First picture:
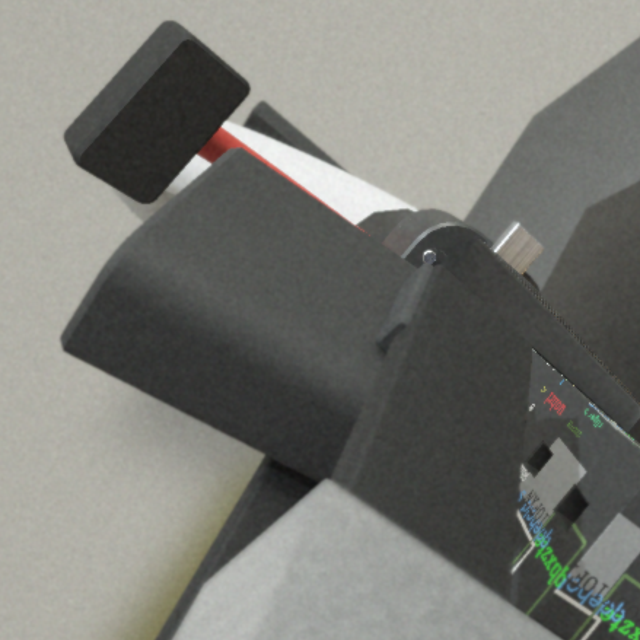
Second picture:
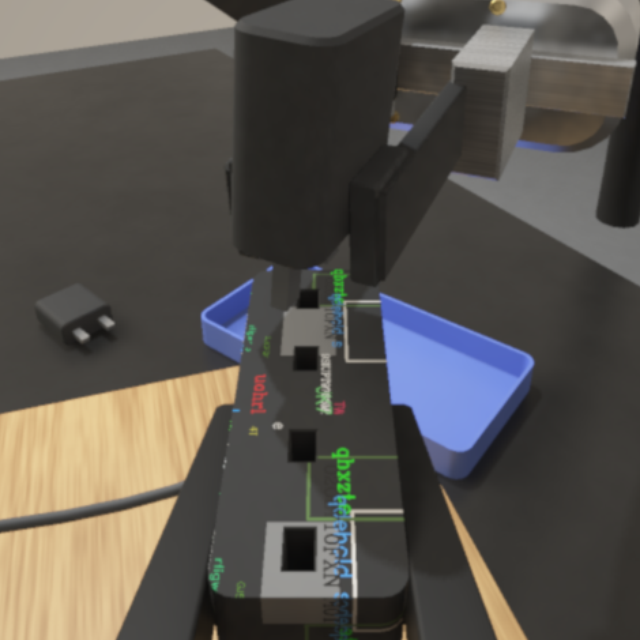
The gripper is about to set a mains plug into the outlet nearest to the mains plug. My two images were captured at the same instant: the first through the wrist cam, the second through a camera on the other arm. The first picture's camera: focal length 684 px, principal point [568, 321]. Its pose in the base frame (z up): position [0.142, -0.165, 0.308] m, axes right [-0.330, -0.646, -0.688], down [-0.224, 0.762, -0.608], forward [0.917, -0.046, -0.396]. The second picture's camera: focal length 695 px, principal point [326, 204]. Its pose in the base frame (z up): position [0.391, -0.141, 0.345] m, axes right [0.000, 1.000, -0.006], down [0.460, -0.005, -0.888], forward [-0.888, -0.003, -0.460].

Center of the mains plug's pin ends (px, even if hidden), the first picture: [496, 438]
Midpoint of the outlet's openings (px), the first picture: [553, 480]
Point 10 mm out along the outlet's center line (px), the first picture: [513, 451]
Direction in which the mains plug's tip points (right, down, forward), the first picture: [0.74, 0.54, 0.39]
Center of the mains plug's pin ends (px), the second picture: [306, 279]
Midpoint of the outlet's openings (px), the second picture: [307, 326]
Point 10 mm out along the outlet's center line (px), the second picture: [306, 293]
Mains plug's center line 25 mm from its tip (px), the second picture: [313, 183]
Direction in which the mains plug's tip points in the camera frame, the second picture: [-0.08, 0.88, 0.47]
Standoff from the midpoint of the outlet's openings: 14 mm
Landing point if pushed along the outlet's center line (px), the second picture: [307, 326]
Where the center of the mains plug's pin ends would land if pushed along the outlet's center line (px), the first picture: [553, 480]
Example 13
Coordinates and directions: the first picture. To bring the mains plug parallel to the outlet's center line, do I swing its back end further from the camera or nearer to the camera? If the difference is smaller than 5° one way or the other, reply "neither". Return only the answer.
neither
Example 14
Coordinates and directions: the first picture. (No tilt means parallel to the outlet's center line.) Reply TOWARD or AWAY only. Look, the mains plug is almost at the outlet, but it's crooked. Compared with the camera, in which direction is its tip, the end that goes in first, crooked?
AWAY
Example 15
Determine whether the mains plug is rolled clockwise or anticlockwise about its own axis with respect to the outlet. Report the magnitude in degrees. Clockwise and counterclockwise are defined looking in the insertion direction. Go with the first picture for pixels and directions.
Clockwise, 24.0°
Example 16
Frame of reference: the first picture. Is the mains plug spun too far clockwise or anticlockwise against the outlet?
clockwise
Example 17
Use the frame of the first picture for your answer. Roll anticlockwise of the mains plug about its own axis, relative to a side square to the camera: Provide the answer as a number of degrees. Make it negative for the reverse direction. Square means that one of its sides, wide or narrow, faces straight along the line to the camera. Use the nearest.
-35.4
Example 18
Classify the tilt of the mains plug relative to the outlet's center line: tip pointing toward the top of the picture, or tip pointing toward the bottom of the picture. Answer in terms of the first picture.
Up
